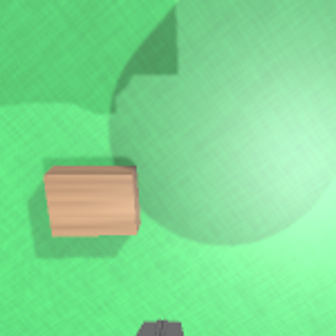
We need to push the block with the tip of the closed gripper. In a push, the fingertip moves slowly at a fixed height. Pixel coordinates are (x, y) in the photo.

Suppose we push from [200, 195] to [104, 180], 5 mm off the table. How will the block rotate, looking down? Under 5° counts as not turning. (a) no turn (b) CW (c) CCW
c
